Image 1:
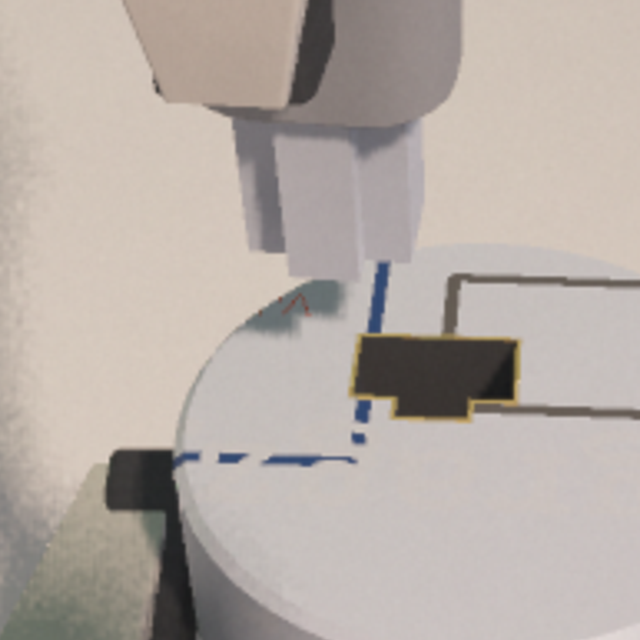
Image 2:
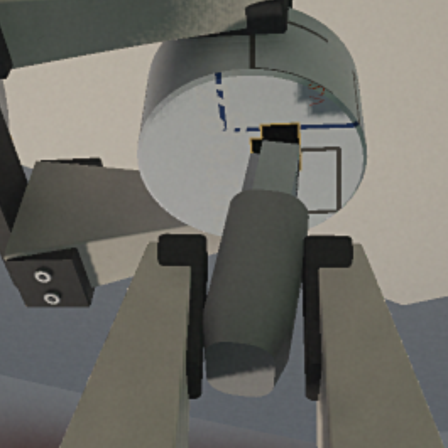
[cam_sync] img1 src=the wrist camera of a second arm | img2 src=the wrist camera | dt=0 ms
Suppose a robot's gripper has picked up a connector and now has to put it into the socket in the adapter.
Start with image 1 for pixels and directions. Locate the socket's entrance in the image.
[436, 367]
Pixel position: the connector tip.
[337, 227]
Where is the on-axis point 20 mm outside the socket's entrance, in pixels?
[433, 144]
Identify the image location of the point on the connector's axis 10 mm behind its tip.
[329, 120]
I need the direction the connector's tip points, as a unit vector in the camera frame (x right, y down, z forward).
[0.01, 0.59, 0.81]
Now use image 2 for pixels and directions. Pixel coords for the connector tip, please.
[281, 165]
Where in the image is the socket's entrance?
[281, 147]
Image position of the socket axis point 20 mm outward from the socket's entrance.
[282, 221]
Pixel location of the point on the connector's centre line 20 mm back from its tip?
[264, 247]
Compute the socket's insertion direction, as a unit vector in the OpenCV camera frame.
[0.02, -0.77, 0.64]
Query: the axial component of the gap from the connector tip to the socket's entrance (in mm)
12.7 mm
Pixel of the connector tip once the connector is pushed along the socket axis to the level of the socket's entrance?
[280, 120]
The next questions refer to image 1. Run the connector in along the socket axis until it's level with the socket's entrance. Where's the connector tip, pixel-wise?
[345, 364]
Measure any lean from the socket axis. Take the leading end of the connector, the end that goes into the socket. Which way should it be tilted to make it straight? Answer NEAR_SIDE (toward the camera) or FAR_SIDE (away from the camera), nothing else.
NEAR_SIDE
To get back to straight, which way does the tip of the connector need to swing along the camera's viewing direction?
Toward the camera
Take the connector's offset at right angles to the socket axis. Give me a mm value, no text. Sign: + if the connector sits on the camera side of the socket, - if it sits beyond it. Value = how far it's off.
-0.8
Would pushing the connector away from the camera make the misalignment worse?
Yes
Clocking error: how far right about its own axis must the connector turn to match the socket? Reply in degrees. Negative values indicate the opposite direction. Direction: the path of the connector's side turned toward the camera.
4
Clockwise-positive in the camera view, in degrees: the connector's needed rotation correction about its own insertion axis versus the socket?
-4°
